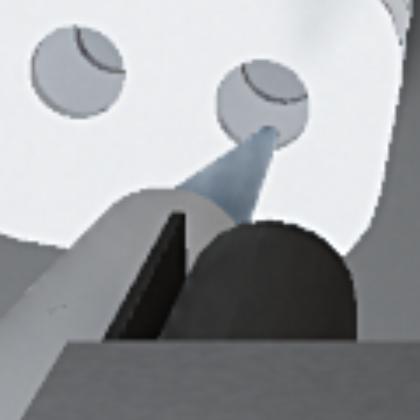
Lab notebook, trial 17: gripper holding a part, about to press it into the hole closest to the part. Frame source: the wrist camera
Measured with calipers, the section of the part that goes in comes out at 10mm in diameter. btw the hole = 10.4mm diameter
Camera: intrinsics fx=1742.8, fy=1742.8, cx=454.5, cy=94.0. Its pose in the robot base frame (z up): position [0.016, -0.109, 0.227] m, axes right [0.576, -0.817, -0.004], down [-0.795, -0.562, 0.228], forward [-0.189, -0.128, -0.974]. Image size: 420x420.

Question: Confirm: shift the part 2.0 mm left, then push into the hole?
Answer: No. Swing the part's rear end 5° right, pivoting on its tip. Then make that move, and slide it straight in.
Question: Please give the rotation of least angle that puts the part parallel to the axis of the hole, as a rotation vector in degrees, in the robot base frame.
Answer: [4, 3, 0]
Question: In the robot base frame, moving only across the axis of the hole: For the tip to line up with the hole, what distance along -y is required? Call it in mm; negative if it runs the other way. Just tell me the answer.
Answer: -1.7
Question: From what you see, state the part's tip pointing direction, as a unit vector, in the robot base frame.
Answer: [0.05, -0.07, -1.00]
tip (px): (269, 134)
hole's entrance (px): (262, 106)
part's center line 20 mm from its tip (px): (227, 190)
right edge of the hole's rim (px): (310, 106)
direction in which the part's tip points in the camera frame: [0.09, -0.23, 0.97]
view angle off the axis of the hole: 15°
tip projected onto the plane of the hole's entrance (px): (281, 107)
